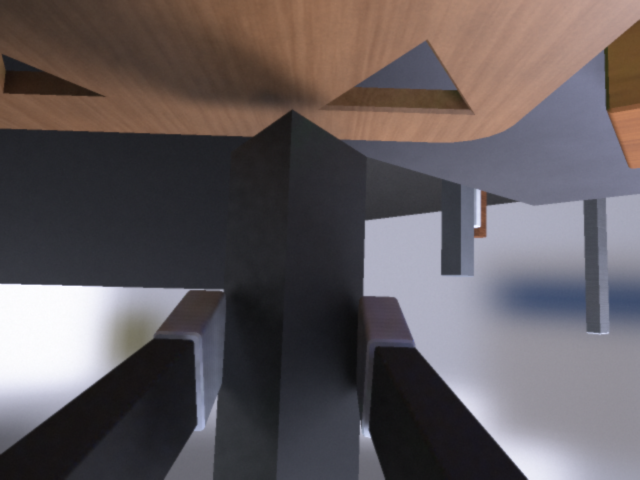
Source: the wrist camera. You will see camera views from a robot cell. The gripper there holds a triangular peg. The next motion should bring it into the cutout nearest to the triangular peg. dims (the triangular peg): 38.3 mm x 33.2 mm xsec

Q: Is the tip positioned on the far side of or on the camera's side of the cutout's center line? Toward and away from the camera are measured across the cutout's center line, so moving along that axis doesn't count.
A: Far side
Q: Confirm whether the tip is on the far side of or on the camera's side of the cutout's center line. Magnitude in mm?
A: 7 mm to the far side
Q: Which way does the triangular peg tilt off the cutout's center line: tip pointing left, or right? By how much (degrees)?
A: 0°
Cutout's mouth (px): (404, 93)
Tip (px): (297, 142)
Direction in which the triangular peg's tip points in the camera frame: [0.04, -0.99, 0.10]
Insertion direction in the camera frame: [0.04, -0.99, 0.10]
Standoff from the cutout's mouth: 10 mm
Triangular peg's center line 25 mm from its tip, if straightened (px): (293, 238)
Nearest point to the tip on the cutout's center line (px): (403, 134)
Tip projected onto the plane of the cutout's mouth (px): (298, 104)
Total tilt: 0°
